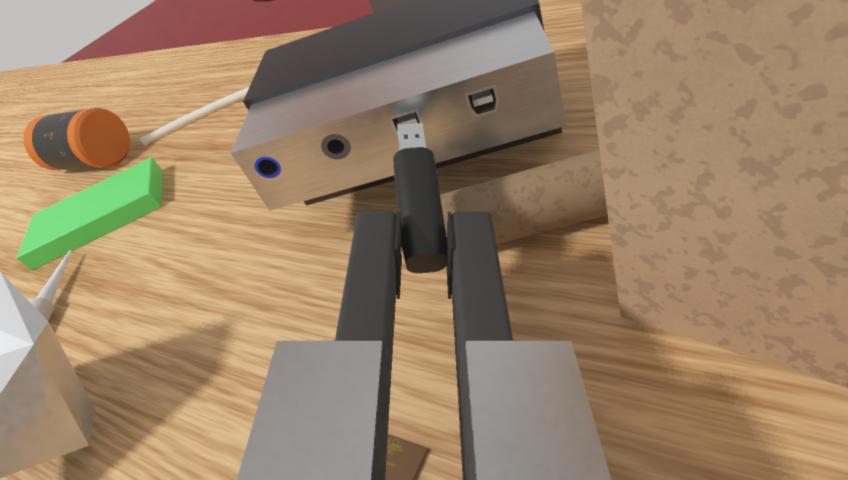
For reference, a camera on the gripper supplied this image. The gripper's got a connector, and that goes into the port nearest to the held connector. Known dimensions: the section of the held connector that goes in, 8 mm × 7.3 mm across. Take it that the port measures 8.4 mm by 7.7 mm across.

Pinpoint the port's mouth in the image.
[407, 125]
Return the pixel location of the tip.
[409, 131]
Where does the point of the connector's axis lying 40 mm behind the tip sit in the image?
[423, 233]
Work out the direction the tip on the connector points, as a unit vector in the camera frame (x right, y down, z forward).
[-0.11, -0.83, 0.54]
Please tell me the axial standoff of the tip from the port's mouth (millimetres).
6.3 mm
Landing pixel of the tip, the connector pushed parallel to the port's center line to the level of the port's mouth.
[409, 121]
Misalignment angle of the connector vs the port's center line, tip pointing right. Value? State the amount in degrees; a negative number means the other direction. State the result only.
-5
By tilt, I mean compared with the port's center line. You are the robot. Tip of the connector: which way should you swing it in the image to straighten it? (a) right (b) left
a
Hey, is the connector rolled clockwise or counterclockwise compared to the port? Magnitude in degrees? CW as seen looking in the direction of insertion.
Clockwise, 18°
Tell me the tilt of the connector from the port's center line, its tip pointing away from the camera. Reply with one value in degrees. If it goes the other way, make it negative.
-15
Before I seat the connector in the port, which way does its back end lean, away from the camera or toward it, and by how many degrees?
Away from the camera, by 15 degrees.
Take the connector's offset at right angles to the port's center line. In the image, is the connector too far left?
No
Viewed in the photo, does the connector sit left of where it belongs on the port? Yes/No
No
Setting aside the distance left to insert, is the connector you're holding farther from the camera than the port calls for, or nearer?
Nearer
